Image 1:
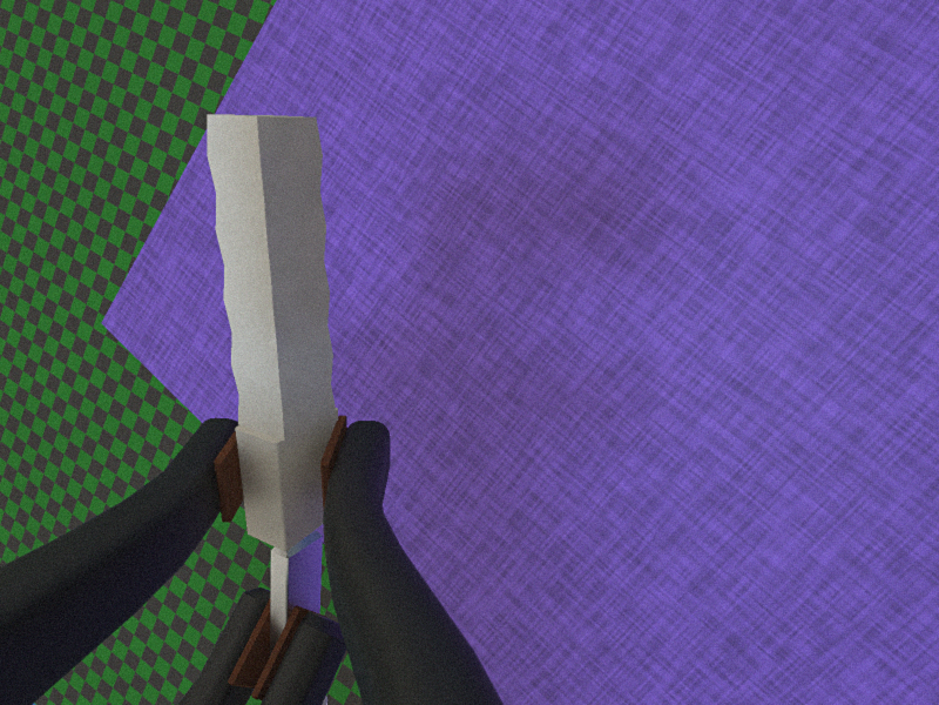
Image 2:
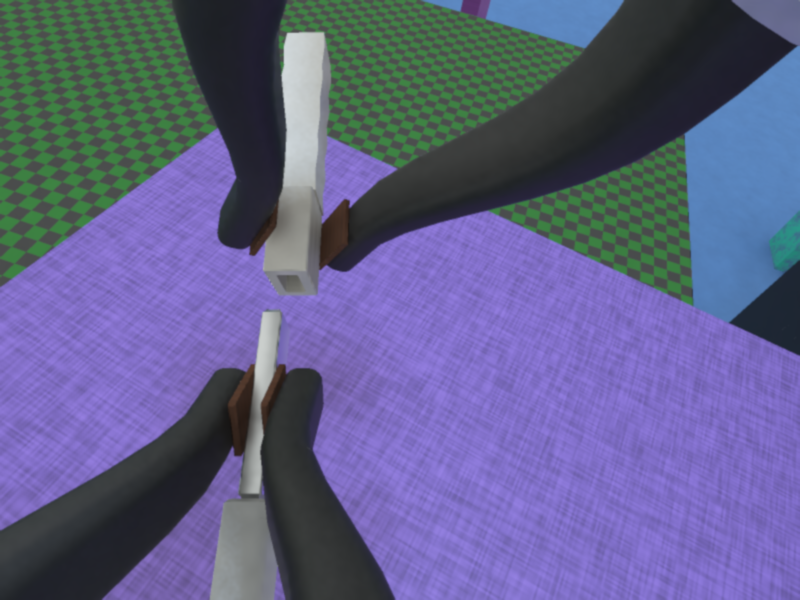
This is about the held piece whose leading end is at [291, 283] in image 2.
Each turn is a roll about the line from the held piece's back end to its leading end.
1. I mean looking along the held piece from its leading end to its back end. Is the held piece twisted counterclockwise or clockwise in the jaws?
counterclockwise
